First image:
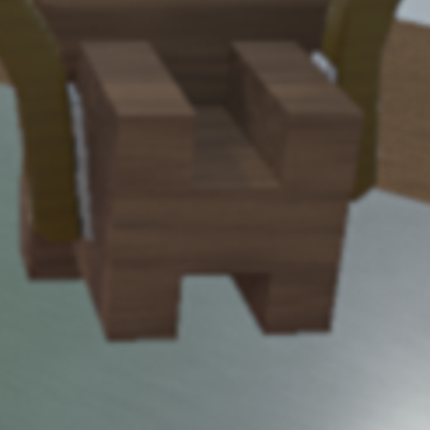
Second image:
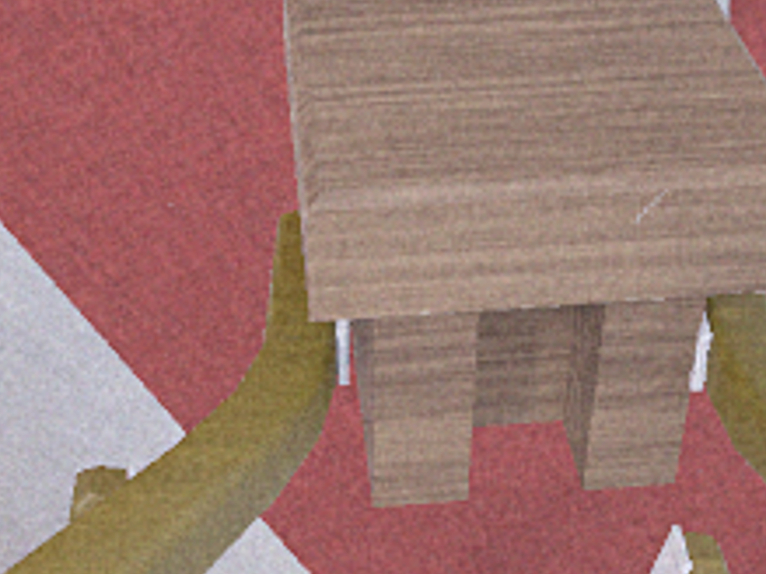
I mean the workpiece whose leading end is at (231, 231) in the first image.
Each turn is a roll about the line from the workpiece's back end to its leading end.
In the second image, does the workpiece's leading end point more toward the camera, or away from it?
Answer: Away
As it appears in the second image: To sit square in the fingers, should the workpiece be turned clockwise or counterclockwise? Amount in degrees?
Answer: 7° clockwise
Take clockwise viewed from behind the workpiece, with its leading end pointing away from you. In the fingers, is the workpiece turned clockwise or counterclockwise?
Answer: Counterclockwise
